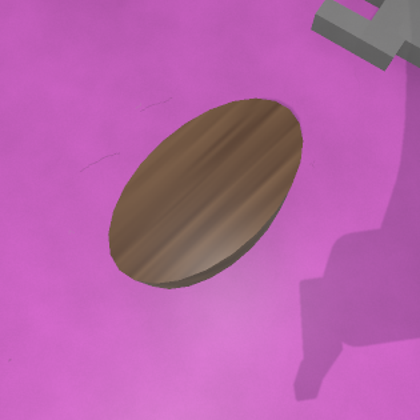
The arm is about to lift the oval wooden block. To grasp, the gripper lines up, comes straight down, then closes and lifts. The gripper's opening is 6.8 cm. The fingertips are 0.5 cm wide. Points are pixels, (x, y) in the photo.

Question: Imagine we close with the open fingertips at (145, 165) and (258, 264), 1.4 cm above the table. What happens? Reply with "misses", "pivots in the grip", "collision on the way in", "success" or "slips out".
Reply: success
